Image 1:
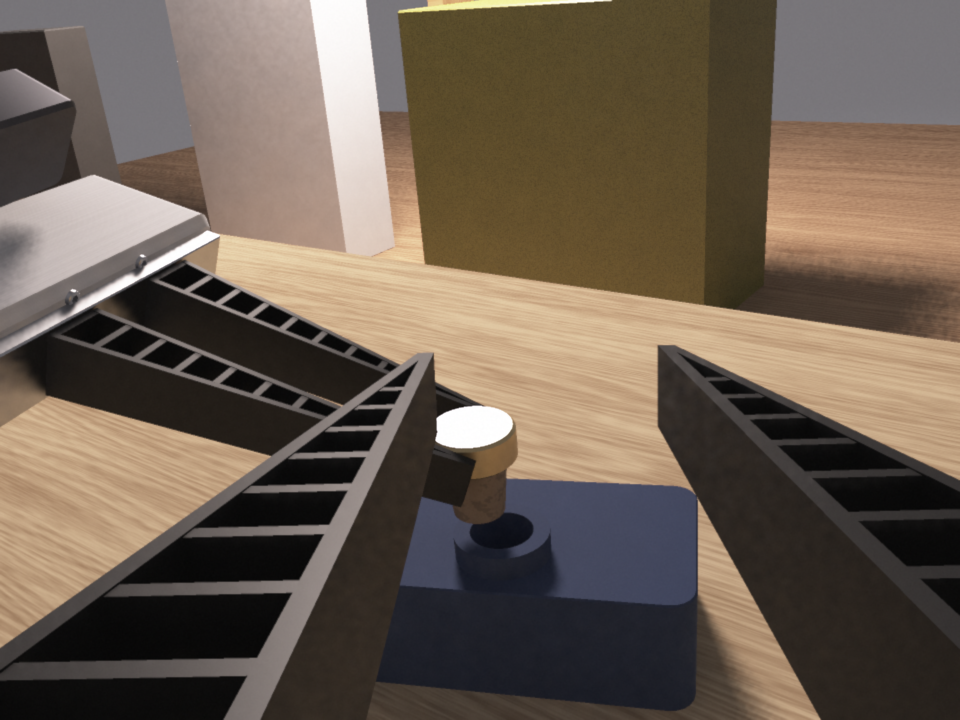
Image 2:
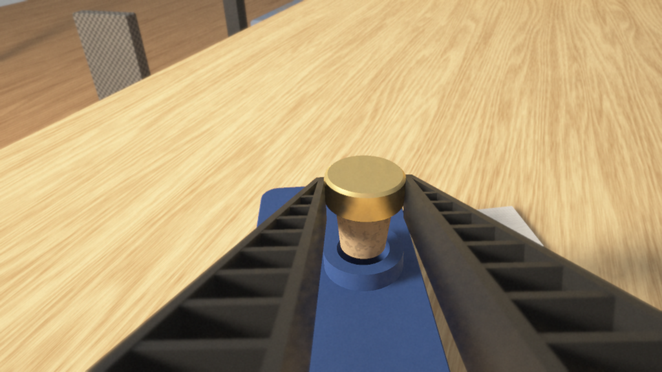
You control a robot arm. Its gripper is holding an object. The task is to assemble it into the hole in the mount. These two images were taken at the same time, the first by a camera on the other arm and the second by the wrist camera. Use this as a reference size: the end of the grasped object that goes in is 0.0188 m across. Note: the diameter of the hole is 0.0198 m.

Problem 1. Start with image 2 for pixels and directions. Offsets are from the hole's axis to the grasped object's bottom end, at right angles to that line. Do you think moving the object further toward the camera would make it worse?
Yes
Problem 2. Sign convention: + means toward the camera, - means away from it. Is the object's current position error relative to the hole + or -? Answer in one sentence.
The error is +.
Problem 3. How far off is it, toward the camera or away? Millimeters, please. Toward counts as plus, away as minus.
+6.5 mm
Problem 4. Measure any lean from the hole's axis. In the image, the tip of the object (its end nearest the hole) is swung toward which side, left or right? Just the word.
left
